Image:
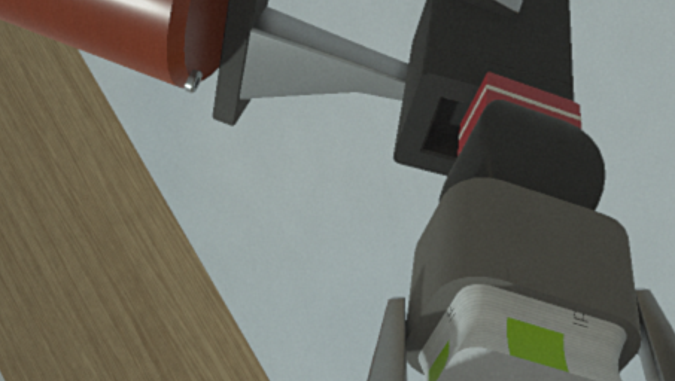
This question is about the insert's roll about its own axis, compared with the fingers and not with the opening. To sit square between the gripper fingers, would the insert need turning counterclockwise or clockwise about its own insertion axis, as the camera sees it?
Counterclockwise

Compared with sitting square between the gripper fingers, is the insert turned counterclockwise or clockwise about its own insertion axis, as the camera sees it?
Clockwise

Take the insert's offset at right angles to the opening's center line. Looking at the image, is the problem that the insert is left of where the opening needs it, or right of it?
It's right of it.

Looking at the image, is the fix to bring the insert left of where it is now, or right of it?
The fix is to bring it left.

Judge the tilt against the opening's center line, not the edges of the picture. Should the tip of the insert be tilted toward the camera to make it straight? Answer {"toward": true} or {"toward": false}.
{"toward": true}

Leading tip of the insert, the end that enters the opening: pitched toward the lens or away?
Away

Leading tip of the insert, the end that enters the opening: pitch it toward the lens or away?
Toward the lens

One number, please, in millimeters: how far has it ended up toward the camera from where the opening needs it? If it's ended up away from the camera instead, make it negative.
+8.5 mm

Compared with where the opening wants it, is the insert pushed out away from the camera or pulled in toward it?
Pulled in

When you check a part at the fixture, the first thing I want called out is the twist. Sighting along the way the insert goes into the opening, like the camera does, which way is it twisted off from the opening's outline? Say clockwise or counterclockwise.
clockwise
